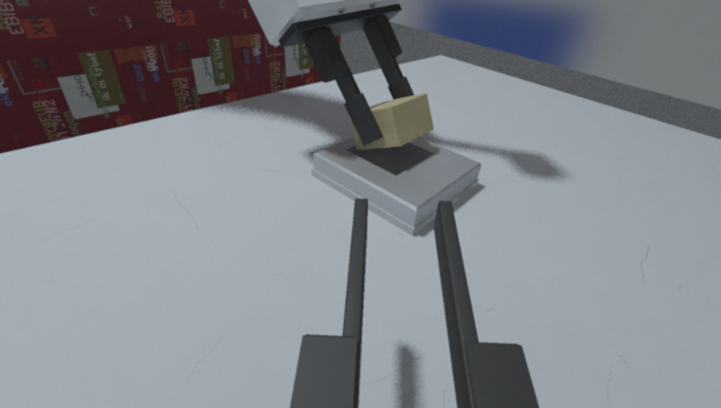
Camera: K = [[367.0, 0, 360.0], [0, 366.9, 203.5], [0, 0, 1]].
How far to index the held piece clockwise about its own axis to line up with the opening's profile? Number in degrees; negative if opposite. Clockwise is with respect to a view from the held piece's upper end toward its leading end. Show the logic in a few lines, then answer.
Across its leading end, its midline runs from [376, 142] to [417, 137]
Matched to the opening, that would run from [376, 142] to [417, 137]
So it's rolled about 0°
So: 0
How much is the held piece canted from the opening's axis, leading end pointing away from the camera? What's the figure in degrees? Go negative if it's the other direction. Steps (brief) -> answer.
If it were straight, the held piece would be seen about 64° from end-on
It's seen about 80° from end-on
Its upper end leans 80 - 64 = 16° further from the camera, so its leading end points nearer to the camera
So: -16
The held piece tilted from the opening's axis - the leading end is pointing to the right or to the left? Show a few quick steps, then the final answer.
Leading end at [395, 140]
30 mm back along its center line: [387, 104]
If it were straight, that would be at [400, 105]
The difference has a component of 13.6 px to the left
At about 1.25 px/mm, that's 13.6 / 1.25 = 10.9 mm
Its upper end leans asin(10.9 / 30) = 21° that way, so its leading end points to the right
So: Right
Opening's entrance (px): [390, 151]
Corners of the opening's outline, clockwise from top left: [345, 149], [385, 131], [434, 153], [396, 175]
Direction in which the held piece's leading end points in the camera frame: [0.26, 0.92, 0.31]
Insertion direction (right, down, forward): [-0.07, 0.80, 0.59]
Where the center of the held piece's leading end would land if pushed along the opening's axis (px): [394, 150]
